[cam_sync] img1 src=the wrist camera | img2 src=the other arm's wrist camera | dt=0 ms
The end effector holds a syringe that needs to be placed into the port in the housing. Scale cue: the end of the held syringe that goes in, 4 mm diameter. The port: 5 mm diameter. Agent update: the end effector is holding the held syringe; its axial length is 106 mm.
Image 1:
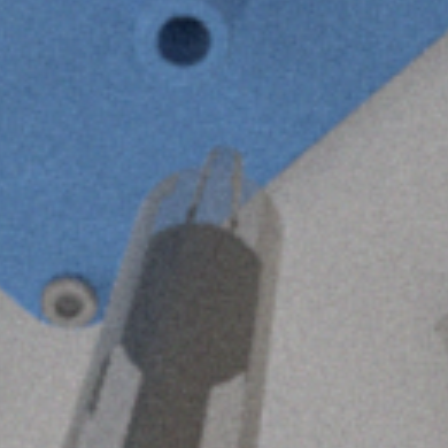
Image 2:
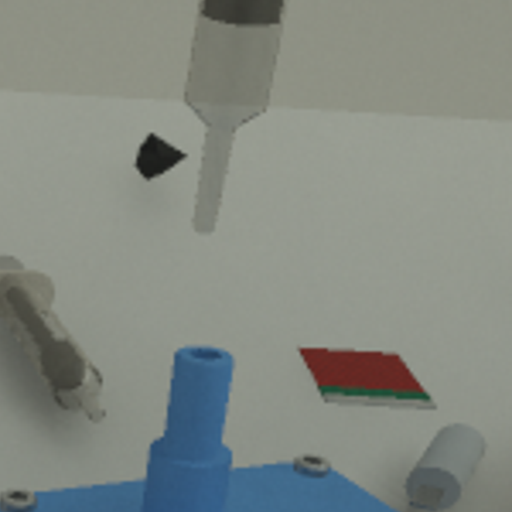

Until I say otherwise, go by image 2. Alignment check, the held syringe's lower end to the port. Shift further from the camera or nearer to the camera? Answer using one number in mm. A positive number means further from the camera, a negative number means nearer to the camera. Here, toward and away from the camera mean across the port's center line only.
-4.7
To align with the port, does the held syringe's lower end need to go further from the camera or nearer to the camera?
nearer
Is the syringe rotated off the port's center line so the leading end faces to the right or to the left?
left
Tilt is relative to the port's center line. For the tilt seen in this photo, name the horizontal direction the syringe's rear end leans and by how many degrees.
Right, 2.3°
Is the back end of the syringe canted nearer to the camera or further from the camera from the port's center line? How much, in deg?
nearer, 8.2 degrees
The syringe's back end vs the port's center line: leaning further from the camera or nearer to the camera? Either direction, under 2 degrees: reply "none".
nearer
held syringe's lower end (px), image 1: [224, 163]
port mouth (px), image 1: [183, 41]
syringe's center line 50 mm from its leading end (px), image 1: [166, 425]
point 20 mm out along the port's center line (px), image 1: [179, 136]
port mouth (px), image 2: [204, 354]
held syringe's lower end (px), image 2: [203, 229]
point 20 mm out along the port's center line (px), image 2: [224, 215]
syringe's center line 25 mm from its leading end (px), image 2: [235, 42]
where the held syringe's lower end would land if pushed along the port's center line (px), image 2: [187, 343]
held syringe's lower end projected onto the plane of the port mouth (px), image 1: [224, 82]
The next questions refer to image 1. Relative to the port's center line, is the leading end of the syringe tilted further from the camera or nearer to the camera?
further
